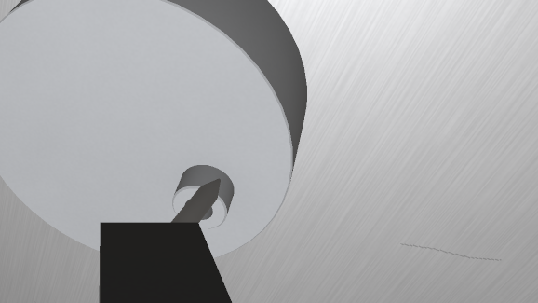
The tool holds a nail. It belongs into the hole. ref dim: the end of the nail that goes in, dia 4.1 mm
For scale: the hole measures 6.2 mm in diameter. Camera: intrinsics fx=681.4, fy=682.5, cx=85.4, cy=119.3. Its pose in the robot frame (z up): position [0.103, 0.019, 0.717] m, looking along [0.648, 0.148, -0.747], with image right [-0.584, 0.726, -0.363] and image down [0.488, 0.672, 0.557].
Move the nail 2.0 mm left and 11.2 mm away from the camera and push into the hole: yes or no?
No. Swing the nail's rear end 11 deg right and 7 deg away from the camera, pivoting on its tip. Then make that move, and slide it straight in.
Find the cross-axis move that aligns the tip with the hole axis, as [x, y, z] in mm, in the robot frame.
[10.7, 4.0, 0.0]
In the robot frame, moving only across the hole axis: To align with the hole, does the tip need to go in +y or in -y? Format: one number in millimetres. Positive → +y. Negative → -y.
4.0
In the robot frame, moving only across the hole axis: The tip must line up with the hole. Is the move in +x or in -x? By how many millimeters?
10.7 mm +x
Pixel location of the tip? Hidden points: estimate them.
(219, 179)
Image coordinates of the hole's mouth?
(198, 209)
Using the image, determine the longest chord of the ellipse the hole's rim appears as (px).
29
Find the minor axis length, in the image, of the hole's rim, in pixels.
20
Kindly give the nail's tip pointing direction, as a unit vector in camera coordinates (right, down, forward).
[0.51, -0.39, 0.77]
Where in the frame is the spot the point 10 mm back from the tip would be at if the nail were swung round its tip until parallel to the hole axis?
(208, 211)
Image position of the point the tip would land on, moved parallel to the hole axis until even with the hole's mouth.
(220, 175)
